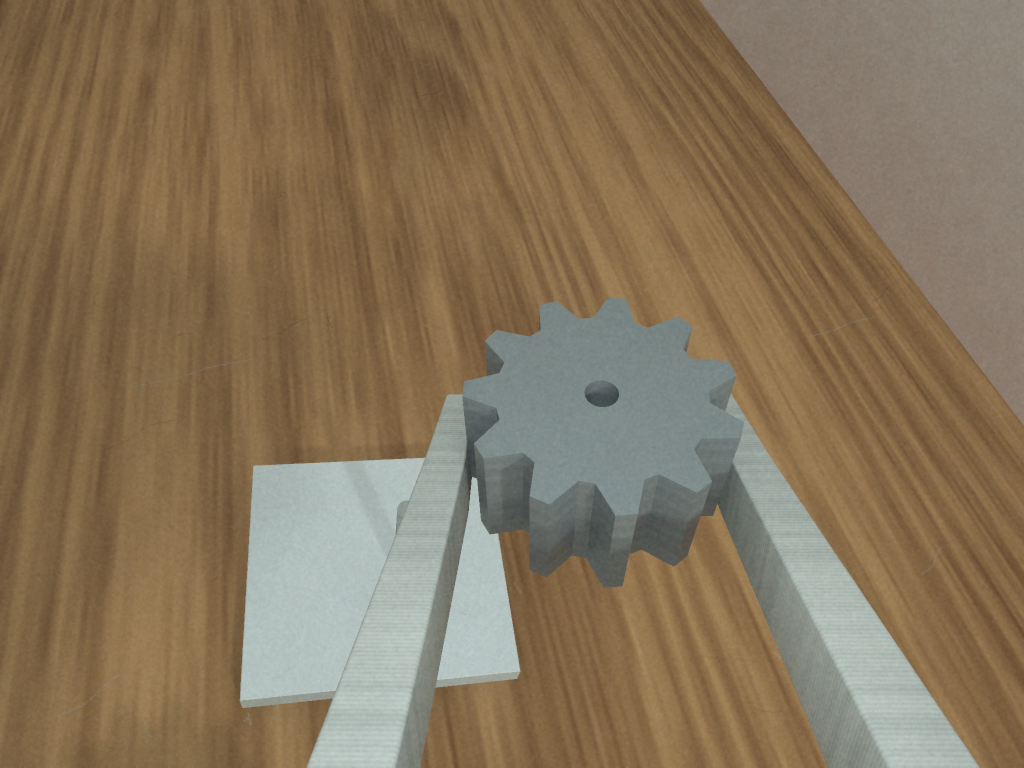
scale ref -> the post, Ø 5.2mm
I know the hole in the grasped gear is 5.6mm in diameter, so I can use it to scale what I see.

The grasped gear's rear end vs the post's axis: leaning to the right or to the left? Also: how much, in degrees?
9.2 deg left

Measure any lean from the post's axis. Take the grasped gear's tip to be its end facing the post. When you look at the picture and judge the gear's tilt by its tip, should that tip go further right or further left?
The tip should go further left.

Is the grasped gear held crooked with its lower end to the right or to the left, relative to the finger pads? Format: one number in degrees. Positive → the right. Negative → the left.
0.0

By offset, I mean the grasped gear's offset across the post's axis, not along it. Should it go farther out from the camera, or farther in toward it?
Farther out from the camera, 10.5 mm.

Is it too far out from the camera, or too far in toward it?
Too far in toward the camera, 10.5 mm.

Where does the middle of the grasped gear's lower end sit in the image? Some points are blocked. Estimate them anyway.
(592, 473)

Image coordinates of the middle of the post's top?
(408, 509)

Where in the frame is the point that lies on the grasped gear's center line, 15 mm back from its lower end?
(598, 425)

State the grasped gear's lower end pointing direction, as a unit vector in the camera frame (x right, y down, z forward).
[0.02, 0.64, 0.77]

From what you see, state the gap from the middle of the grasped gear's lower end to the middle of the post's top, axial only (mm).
46.9

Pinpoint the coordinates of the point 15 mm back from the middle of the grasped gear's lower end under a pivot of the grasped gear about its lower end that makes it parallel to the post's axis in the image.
(612, 426)

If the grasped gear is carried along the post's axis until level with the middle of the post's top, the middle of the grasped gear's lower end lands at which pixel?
(547, 583)

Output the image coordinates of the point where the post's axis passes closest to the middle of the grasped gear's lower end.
(418, 388)
